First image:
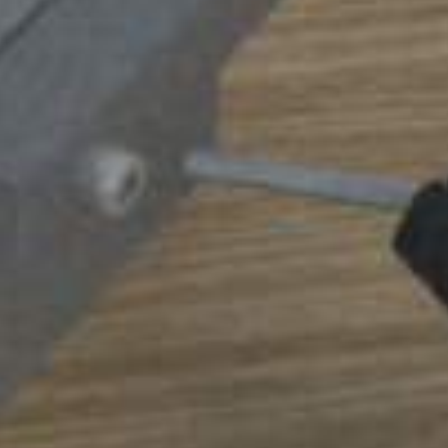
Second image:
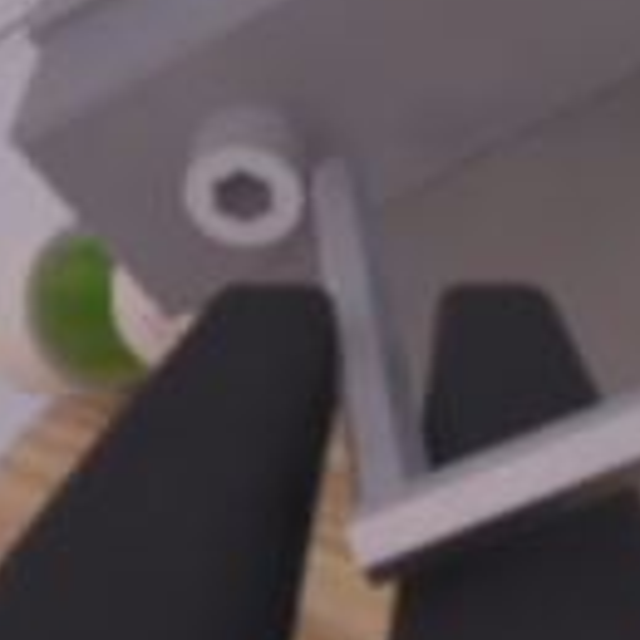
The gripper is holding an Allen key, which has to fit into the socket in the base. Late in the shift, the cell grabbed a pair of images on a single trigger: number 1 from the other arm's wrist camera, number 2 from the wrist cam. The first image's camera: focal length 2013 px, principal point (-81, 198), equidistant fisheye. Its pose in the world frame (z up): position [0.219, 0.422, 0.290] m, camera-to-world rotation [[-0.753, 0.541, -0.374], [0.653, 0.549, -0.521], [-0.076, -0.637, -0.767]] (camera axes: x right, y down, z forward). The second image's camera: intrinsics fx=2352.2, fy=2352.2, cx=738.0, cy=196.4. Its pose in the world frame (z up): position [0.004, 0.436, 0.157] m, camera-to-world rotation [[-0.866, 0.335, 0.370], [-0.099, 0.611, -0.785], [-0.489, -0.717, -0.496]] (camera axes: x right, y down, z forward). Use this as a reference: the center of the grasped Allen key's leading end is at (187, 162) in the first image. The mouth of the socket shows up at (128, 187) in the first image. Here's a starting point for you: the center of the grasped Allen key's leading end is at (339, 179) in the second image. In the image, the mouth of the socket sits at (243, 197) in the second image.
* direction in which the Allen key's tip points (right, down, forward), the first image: [-0.89, -0.16, 0.42]
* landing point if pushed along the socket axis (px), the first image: (164, 150)
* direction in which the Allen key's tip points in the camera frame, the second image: [-0.21, -0.29, 0.94]

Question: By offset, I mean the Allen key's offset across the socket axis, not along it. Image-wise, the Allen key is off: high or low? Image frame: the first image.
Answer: High

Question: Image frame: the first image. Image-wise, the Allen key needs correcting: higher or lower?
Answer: Lower
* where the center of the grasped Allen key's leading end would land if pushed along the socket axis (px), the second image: (343, 152)
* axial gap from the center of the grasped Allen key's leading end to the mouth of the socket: 3.7 mm

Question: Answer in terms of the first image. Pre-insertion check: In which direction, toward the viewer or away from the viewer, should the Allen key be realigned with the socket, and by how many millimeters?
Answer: Toward the viewer, 5.4 mm
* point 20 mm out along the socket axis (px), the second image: (210, 357)
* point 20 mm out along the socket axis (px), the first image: (258, 256)

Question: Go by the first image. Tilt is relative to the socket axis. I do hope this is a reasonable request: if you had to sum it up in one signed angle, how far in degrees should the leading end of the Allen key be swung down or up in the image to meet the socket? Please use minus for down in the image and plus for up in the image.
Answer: +17°
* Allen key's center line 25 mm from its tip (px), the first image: (370, 191)
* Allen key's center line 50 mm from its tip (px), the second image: (384, 448)

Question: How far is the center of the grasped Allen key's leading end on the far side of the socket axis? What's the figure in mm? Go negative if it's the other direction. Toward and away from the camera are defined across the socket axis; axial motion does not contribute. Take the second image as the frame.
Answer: -5.3

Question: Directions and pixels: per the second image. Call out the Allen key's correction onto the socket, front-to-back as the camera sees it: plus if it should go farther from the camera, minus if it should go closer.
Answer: +5.3 mm

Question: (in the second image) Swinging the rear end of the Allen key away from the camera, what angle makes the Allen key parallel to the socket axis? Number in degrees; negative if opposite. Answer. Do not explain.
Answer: 17

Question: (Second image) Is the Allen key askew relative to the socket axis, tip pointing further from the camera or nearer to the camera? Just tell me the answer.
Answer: further

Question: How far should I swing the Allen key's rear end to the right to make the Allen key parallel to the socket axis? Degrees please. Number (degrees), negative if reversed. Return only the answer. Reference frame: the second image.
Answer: -4

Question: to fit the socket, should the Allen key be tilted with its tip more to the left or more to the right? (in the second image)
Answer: right
